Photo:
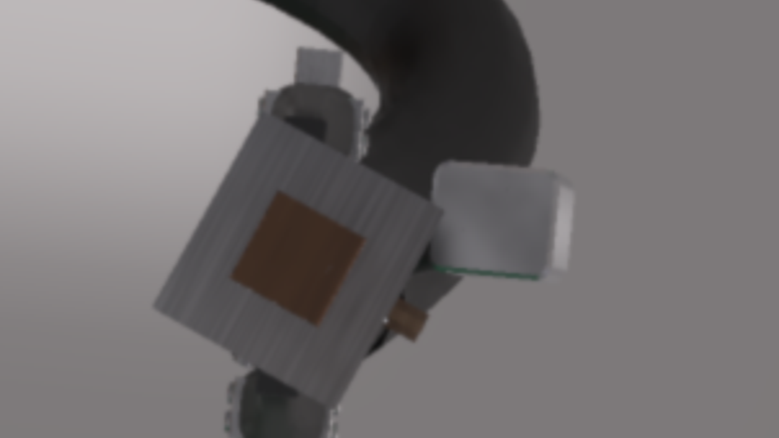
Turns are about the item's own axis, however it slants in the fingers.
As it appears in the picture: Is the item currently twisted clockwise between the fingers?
yes
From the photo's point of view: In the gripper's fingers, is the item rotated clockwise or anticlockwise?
clockwise
